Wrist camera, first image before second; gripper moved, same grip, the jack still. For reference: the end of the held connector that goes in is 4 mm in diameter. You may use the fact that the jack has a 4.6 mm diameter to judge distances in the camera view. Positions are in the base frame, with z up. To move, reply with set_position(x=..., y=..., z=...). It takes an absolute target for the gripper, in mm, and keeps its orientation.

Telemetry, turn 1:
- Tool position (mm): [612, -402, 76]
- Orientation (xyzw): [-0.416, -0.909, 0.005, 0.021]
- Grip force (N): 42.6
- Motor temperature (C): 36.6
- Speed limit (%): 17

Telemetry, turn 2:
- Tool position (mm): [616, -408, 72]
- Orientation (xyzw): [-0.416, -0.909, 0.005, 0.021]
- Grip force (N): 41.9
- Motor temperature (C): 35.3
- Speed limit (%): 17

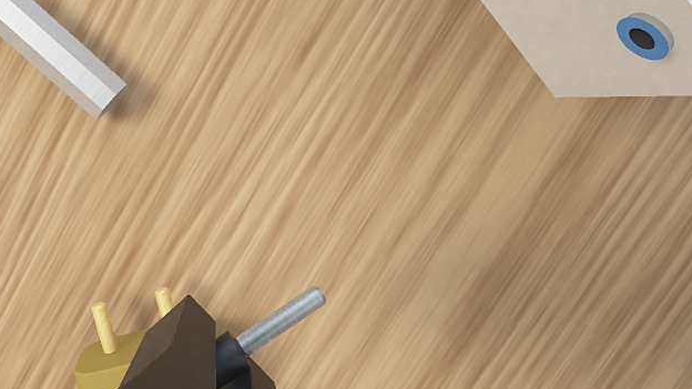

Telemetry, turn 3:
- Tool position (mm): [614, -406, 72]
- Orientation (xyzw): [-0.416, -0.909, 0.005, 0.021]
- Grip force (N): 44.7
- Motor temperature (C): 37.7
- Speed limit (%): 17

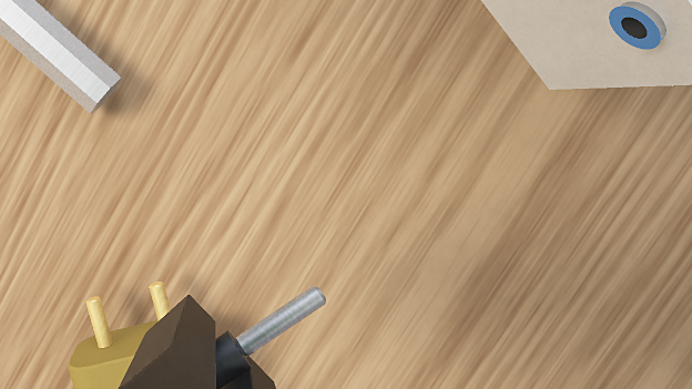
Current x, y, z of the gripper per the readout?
[614, -406, 72]
